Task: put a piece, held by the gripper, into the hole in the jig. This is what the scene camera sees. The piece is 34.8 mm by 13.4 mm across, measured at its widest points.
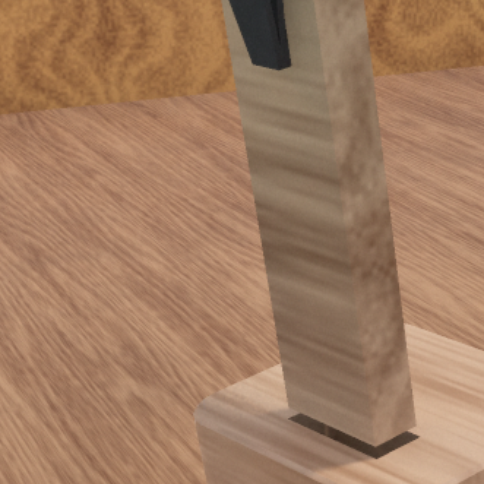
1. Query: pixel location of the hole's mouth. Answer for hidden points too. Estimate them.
(352, 427)
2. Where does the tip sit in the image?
(351, 416)
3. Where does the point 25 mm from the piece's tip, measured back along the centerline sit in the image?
(338, 326)
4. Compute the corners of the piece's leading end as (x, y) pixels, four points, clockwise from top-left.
(288, 407), (328, 388), (416, 425), (375, 446)
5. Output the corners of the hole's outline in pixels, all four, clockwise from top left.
(287, 418), (330, 398), (420, 436), (376, 459)
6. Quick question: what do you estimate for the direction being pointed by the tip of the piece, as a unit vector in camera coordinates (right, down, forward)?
[0.09, 0.87, 0.48]
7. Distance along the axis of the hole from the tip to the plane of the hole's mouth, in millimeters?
3.2 mm
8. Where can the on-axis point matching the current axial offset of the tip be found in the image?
(351, 416)
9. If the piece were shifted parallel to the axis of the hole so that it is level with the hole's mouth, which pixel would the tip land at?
(352, 427)
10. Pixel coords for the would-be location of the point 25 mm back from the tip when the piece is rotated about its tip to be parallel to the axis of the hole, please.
(338, 326)
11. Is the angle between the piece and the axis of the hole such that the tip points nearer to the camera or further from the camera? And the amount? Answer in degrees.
0°
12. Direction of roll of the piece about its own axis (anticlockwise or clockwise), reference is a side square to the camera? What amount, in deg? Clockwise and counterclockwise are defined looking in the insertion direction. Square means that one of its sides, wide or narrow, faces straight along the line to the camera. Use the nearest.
Anticlockwise, 36°
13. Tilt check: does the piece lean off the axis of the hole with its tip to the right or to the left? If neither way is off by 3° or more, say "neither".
neither
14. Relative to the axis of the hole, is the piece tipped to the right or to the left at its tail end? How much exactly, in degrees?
0°
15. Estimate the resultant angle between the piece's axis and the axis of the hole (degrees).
0°
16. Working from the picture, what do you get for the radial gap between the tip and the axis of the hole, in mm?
0.0 mm
